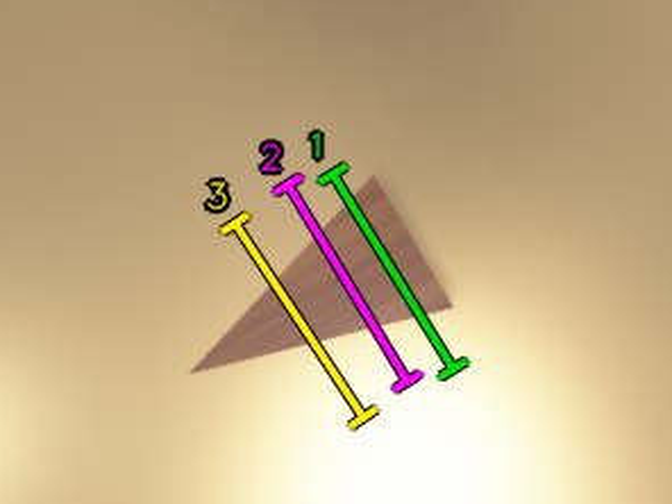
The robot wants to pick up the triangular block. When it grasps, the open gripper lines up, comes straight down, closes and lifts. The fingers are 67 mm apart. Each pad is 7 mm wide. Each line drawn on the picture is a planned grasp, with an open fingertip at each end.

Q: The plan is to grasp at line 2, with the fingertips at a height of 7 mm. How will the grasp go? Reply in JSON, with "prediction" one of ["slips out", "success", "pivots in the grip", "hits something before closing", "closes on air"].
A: {"prediction": "success"}
